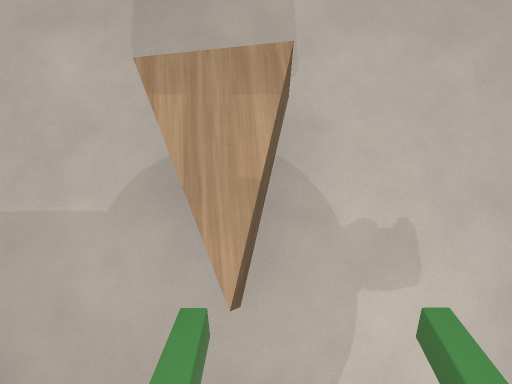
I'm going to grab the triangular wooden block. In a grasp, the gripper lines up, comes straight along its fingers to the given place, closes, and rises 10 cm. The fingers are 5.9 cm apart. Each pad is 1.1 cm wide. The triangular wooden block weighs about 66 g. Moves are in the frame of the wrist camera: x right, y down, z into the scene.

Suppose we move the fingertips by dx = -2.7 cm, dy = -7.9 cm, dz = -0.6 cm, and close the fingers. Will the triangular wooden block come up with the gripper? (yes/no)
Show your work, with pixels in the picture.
Open fingertips: (106, 39) and (326, 32)
Their height above the table: 7.0 cm
Way in: clear.
Between the pads: nothing. They close 3.8 cm short of it.
Answer: no
